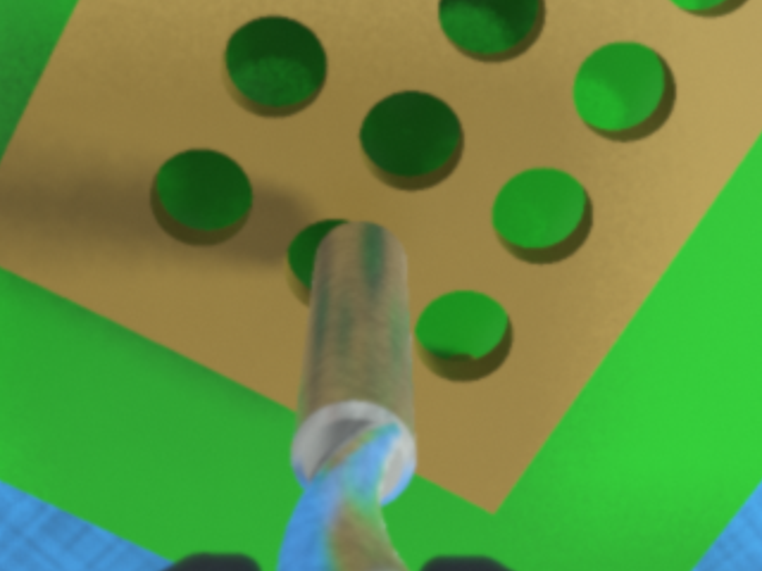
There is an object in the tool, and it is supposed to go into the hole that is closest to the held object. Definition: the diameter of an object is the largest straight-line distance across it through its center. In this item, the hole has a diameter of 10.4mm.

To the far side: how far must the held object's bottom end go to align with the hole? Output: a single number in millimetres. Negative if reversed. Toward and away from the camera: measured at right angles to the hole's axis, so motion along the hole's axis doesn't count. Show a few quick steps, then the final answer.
Leading end at (360, 260), hole at (335, 267)
Gap along the axis ≈ 6.6 mm
Pushed straight in, it lands at (360, 241)
Its miss has a component of 25.9 px to the near side
Scale that way ≈ 9.27 px/mm
Offset = 25.9 / 9.27 = 2.8 mm
Answer: +2.8
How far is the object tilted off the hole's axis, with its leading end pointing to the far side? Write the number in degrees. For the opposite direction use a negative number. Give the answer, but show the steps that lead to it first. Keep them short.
If it were straight, the object would be seen about 18° from end-on
It's seen about 20° from end-on
Its back end leans 20 - 18 = 2° to the far side, so its leading end points to the near side
Answer: -2
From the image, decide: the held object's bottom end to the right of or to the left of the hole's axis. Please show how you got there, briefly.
Leading end at (360, 260), hole at (335, 267)
Gap along the axis ≈ 6.6 mm
Pushed straight in, it lands at (360, 241)
Its miss has a component of 25.2 px right
Scale that way ≈ 9.87 px/mm
Offset = 25.2 / 9.87 = 2.6 mm
Answer: right
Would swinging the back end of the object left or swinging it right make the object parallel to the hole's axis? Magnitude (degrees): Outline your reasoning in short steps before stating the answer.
Leading end at (360, 260)
50 mm back along its center line: (351, 518)
If it were straight, that would be at (367, 497)
The difference has a component of 16.7 px left
At about 15.45 px/mm, that's 16.7 / 15.45 = 1.1 mm
Its back end leans asin(1.1 / 50) = 1° that way, so its leading end points right
Answer: 1° right
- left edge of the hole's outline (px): (283, 267)
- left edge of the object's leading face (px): (324, 260)
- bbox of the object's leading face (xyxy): [324, 227, 396, 294]
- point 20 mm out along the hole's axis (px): (333, 336)
